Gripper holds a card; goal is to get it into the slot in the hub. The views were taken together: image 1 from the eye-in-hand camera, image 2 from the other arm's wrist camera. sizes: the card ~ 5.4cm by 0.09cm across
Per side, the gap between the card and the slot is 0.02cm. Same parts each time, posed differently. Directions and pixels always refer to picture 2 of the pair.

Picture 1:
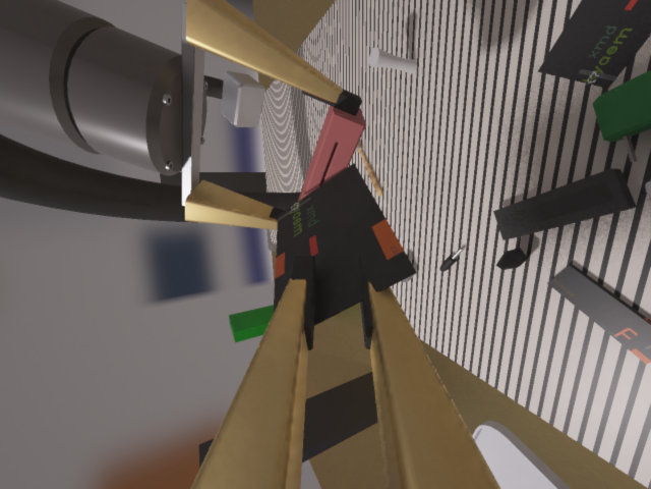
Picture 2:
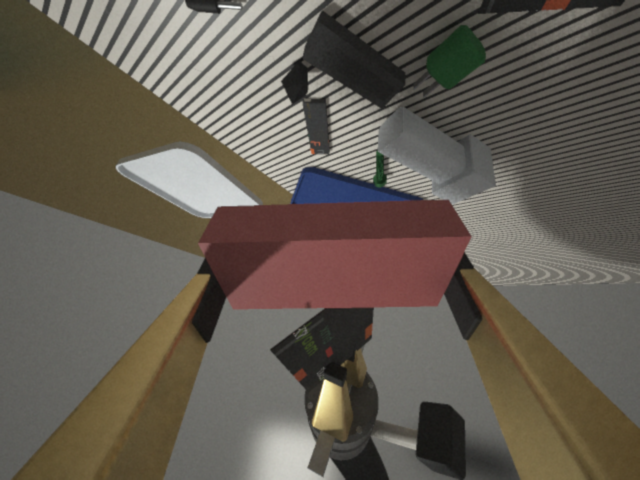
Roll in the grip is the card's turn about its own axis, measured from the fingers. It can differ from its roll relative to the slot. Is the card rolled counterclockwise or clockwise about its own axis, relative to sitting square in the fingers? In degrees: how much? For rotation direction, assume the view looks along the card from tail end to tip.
31 degrees counterclockwise
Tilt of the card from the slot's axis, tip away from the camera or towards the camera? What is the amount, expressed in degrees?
6 degrees towards
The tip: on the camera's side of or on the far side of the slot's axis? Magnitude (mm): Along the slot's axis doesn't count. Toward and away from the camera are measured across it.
3 mm to the camera's side
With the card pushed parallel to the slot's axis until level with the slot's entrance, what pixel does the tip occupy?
[326, 300]

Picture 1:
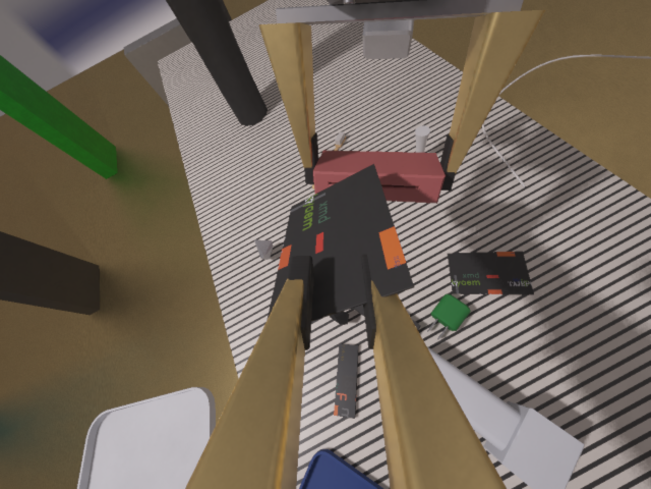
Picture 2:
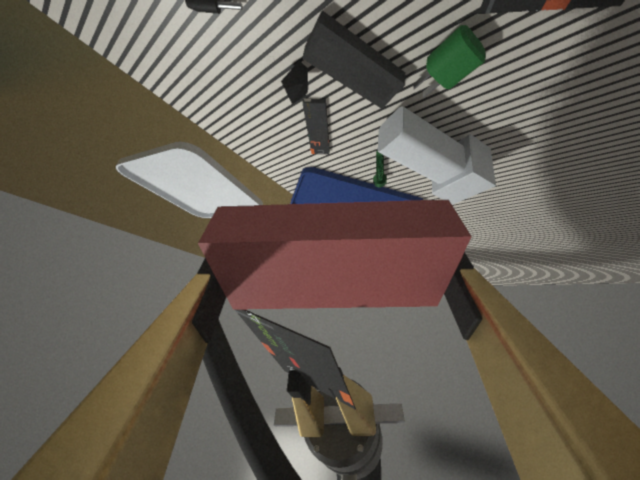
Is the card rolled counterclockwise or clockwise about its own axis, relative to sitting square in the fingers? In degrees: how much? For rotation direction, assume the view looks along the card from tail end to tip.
27 degrees counterclockwise
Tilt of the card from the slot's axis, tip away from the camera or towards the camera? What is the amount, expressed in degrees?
2 degrees away
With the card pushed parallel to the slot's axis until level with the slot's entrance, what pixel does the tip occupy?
[268, 305]

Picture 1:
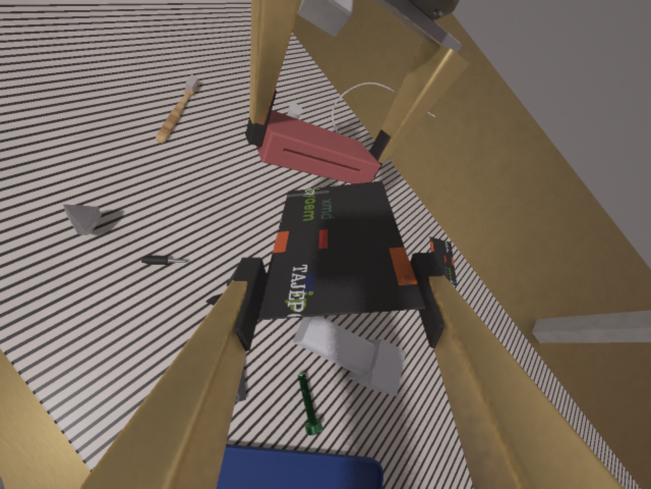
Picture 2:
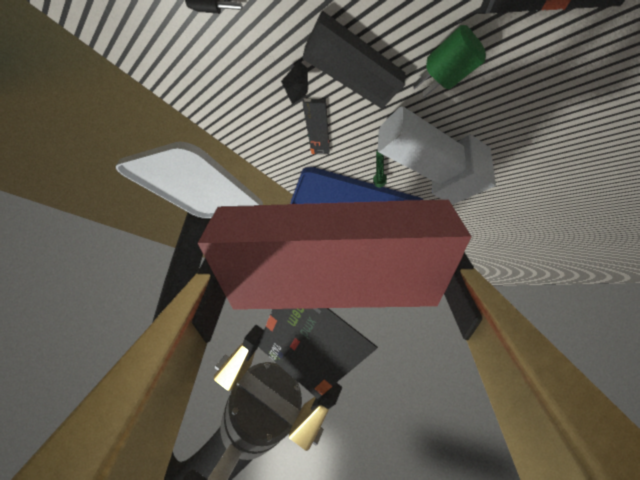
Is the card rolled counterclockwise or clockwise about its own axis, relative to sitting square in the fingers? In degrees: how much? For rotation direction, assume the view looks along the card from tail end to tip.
5 degrees counterclockwise
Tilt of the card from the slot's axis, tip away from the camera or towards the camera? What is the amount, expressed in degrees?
1 degree towards
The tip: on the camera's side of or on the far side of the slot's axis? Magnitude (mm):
4 mm to the far side
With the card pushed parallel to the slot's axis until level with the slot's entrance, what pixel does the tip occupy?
[328, 284]

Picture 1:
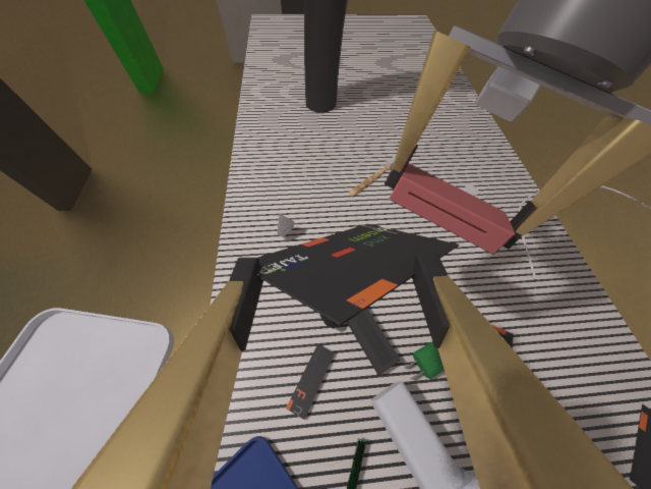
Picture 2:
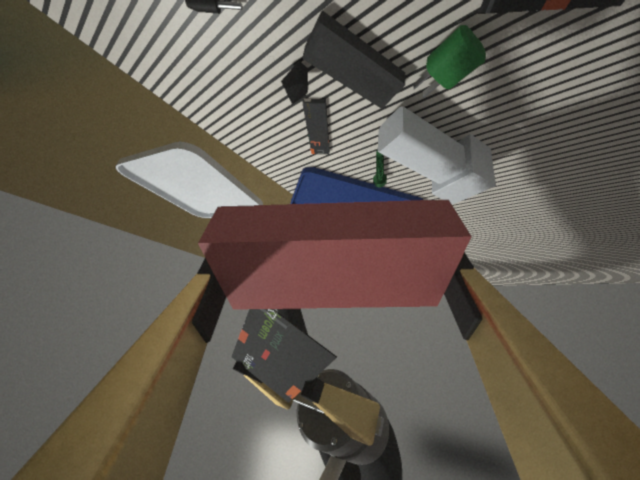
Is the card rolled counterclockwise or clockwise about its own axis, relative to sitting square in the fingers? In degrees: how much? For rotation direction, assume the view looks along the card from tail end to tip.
3 degrees clockwise
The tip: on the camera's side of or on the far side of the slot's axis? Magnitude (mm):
10 mm to the far side
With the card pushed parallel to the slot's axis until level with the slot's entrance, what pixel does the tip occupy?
[284, 281]

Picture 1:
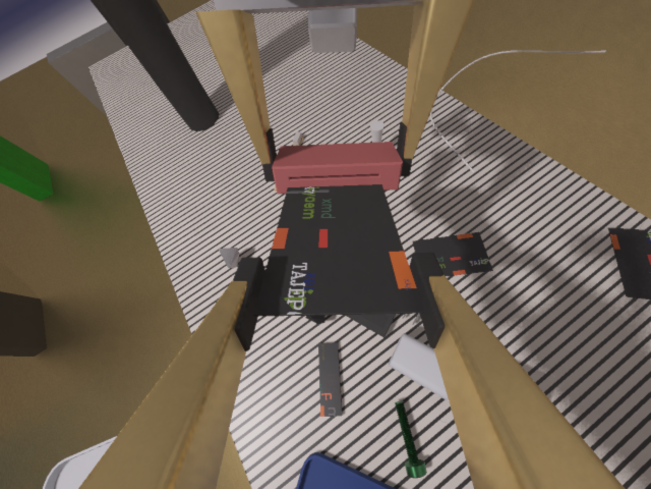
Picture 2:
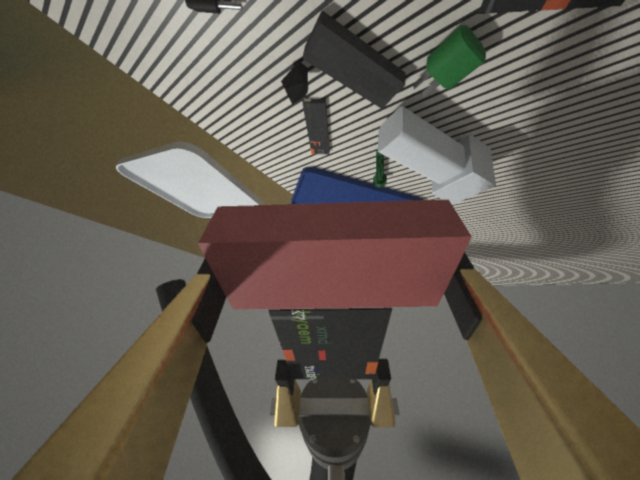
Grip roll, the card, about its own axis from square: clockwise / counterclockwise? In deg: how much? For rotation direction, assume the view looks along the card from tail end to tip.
0 degrees
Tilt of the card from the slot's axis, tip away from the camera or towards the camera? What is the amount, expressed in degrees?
0 degrees
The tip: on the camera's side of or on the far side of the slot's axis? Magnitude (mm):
0 mm
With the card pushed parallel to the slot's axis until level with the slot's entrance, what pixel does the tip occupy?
[329, 293]
